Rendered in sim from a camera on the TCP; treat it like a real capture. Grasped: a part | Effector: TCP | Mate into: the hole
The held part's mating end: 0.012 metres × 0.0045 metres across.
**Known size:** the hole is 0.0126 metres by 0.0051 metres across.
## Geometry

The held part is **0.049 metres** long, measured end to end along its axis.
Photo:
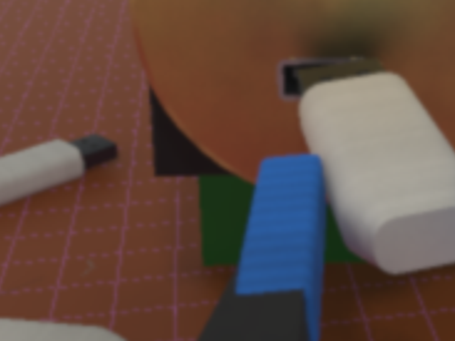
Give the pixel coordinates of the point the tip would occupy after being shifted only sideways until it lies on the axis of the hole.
(323, 91)
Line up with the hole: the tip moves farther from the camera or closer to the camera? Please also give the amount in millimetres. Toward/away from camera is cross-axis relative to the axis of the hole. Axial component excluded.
Farther, 2 mm
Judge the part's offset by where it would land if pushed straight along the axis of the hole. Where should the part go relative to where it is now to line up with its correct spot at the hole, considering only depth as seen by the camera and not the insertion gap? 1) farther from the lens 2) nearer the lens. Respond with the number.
1
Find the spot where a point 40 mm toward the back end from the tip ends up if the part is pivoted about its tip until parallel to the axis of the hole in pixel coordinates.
(334, 198)
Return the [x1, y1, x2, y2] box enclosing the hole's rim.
[282, 62, 365, 95]
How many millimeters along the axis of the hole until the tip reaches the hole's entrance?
5 mm
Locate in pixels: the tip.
(339, 77)
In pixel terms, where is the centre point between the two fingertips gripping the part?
(396, 172)
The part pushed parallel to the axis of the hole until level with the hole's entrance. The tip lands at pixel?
(339, 66)
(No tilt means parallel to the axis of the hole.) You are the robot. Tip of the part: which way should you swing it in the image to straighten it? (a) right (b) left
a
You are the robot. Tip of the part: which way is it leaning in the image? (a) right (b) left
b
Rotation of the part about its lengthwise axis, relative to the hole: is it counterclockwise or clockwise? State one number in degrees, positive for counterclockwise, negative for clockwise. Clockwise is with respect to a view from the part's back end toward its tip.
5
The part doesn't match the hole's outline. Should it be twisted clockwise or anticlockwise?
clockwise
